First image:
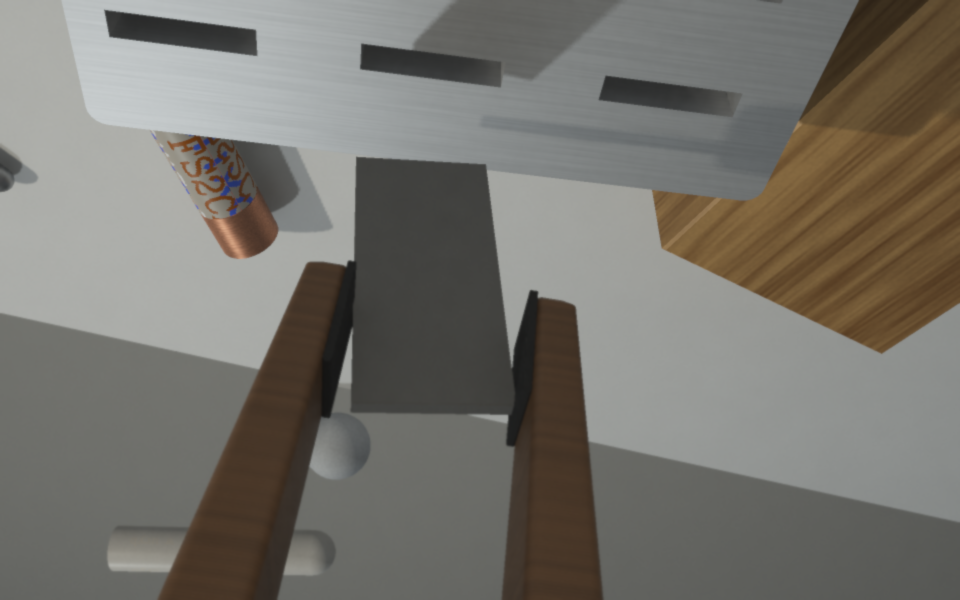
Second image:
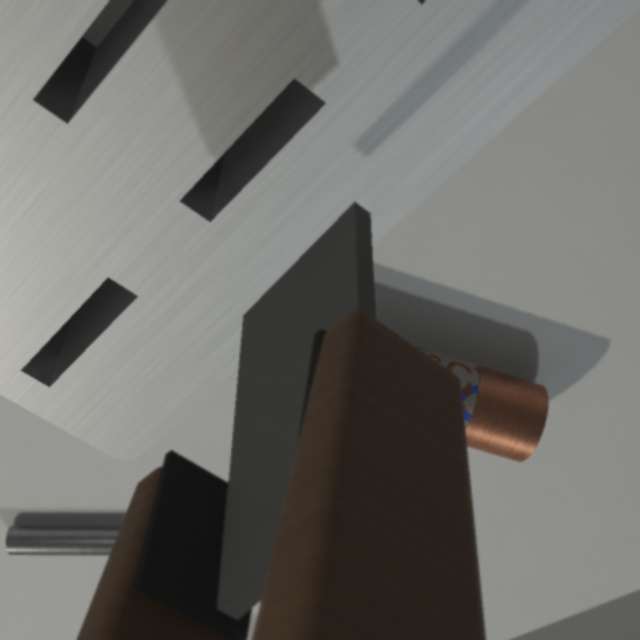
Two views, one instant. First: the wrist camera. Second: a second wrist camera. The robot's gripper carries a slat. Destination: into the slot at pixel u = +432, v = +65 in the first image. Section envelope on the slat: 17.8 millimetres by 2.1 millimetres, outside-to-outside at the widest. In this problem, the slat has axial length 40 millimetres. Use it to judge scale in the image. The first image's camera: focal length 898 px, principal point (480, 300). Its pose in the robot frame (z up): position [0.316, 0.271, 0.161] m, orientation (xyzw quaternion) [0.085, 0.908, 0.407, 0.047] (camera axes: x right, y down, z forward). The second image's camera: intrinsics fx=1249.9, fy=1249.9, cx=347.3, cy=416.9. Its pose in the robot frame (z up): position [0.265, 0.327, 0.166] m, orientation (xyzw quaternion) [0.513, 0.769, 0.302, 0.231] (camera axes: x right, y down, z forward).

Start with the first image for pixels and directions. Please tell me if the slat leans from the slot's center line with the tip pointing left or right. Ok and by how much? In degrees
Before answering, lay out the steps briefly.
Tip at (421, 165)
30 mm back along its center line: (430, 334)
If it were straight, that would be at (405, 333)
The difference has a component of 24.6 px right
At about 8.67 px/mm, that's 24.6 / 8.67 = 2.8 mm
Its tail end leans asin(2.8 / 30) = 5° that way, so its tip points left
Answer: Left, 5°
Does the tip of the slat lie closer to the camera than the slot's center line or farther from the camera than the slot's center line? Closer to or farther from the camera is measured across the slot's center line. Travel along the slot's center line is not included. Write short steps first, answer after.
The first image: tip at (421, 165), slot at (432, 65)
The second image: tip at (305, 264), slot at (250, 153)
Let g be the gap along the axis, d the offset away from the first image's camera, and s the offset to the right in the first image
s ≈ -0.3 mm
In the first image it looks 13.4 mm out along the axis: 0.56 g + 0.83 d = 13.4
In the second image it looks 7.4 mm across the axis (right is positive): 0.89 d + 0.46 s = 7.4
Solving: g = 11.4 mm, d = 8.5 mm
Answer: Farther
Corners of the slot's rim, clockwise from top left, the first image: (361, 43), (505, 62), (500, 87), (360, 69)
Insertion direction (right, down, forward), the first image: [0.02, -0.75, 0.66]
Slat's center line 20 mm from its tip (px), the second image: (301, 389)
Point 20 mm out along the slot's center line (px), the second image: (228, 272)
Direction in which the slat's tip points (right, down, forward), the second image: [-0.01, -0.65, 0.76]
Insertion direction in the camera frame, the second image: [0.05, -0.70, 0.71]
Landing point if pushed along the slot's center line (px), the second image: (312, 200)
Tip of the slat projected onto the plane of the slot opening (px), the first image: (425, 115)
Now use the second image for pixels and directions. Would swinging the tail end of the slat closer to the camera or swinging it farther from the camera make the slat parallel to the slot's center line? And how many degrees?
Farther, 5°
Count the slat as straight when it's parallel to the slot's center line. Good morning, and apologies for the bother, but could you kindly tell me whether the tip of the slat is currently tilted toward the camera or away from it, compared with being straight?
Away
